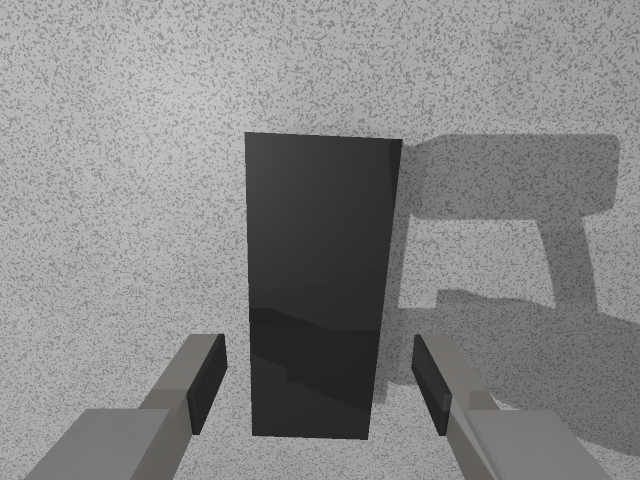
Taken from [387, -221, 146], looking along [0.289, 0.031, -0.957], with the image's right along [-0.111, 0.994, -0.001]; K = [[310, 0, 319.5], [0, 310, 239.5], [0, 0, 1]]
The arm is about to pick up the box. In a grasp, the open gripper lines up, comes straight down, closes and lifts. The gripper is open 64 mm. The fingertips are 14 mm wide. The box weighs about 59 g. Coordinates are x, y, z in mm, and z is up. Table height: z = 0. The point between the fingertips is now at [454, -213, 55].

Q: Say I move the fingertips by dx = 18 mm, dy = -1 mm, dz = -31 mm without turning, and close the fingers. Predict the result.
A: It's held firmly, and lifts cleanly.

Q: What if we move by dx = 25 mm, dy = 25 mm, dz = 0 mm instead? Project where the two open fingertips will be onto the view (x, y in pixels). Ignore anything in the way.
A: [291, 413] and [464, 413]

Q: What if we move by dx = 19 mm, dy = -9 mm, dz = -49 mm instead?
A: [235, 320] and [360, 320]

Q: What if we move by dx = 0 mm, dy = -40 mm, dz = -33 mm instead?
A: [158, 294] and [302, 294]

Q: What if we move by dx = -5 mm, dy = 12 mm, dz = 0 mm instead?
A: [262, 341] and [450, 341]
